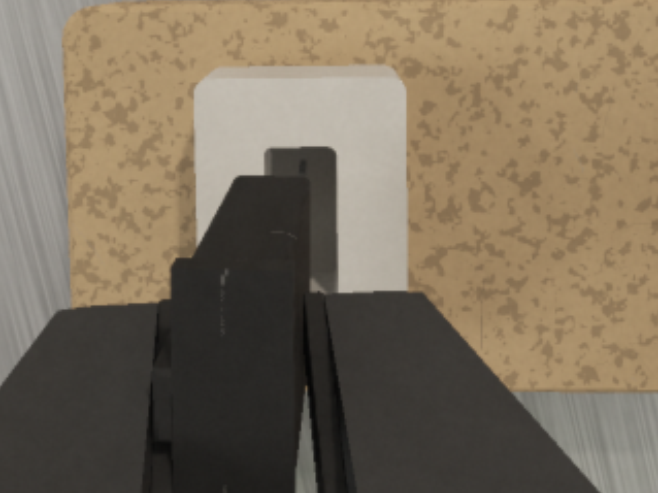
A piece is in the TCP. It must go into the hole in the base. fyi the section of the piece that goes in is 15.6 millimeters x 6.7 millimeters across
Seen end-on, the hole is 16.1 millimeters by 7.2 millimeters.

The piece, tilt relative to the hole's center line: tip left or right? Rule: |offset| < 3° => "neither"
neither
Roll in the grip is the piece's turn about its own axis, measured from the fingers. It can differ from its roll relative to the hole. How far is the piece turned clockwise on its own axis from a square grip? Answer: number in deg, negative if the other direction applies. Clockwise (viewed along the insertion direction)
+2
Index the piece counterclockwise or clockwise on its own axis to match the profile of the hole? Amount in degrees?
Counterclockwise, 1°
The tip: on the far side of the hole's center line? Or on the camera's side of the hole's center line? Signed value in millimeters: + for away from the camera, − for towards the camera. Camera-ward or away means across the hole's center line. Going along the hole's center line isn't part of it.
0
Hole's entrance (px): (301, 227)
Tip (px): (272, 262)
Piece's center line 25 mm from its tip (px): (237, 391)
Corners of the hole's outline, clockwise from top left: (263, 147), (336, 146), (338, 306), (266, 306)
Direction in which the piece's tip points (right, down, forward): [0.08, -0.10, 0.99]
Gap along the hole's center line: 12 mm
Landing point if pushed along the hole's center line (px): (279, 226)
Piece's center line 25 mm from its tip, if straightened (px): (248, 386)
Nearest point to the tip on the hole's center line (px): (297, 263)
